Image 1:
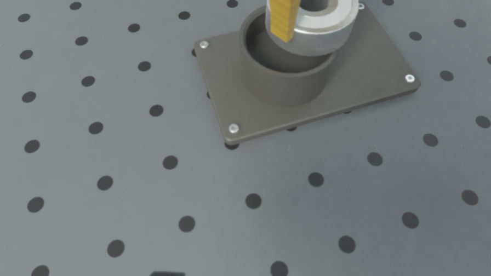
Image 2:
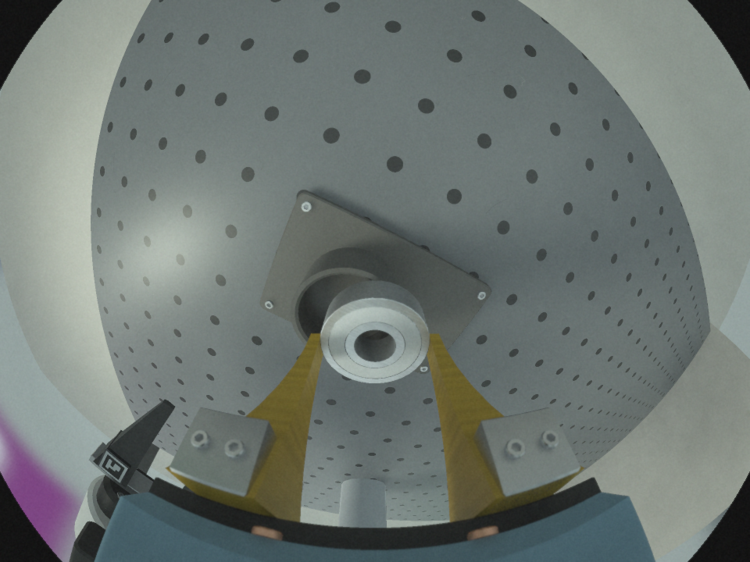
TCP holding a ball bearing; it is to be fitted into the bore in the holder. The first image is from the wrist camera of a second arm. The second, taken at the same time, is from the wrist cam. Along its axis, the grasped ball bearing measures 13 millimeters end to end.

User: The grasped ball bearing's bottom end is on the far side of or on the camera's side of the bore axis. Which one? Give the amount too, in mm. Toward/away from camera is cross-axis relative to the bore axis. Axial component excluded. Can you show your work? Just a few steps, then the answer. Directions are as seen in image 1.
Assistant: Image 1: leading end at (307, 23), bore at (288, 36)
Image 2: leading end at (375, 325), bore at (346, 321)
Let g be the gap along the axis, d the offset away from image 1's camera, and s the offset to the right in image 1
s ≈ 7.2 mm
In image 1 it looks 6.8 mm out along the axis: 0.7 g + 0.71 d - 0.02 s = 6.8
In image 2 it looks -0.2 mm out along the axis: 0.57 g - 0.57 d + 0.59 s = -0.2
Solving: g = 1.0 mm, d = 8.8 mm
Answer: Far side, 8.8 mm
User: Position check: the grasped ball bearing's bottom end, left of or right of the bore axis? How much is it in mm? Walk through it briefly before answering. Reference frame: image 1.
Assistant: Leading end at (307, 23), bore at (288, 36)
Gap along the axis ≈ 1.0 mm
Pushed straight in, it lands at (307, 25)
Its miss has a component of 16.1 px right
Scale that way ≈ 2.22 px/mm
Offset = 16.1 / 2.22 = 7.3 mm
Answer: Right, 7.3 mm
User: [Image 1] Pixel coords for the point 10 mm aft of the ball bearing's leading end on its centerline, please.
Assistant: (311, 5)
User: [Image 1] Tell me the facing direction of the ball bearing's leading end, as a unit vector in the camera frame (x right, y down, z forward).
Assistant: [0.00, 0.46, 0.89]
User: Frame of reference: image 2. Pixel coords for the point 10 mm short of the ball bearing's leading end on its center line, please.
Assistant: (375, 341)
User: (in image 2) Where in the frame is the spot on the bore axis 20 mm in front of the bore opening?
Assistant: (340, 354)
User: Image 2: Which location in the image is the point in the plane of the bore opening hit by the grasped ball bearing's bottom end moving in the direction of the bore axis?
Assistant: (375, 323)
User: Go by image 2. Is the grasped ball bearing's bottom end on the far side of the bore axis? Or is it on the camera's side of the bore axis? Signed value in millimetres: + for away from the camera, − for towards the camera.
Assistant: 0.2
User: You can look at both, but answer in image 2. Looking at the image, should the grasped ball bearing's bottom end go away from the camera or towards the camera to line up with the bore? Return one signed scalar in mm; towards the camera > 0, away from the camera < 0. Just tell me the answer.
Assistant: 0.2
